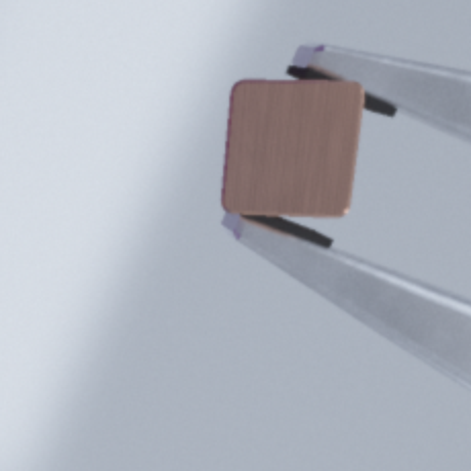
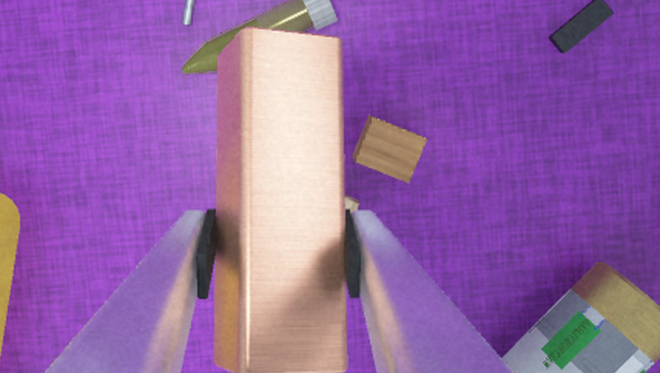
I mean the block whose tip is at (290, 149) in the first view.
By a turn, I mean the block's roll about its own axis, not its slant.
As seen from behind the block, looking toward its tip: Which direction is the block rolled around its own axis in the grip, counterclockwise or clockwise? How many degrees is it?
19° clockwise

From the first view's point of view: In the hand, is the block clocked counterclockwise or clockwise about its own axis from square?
Counterclockwise

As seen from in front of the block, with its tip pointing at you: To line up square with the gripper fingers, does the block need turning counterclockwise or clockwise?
Clockwise

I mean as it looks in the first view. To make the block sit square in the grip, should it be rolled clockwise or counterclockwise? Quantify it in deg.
19° clockwise
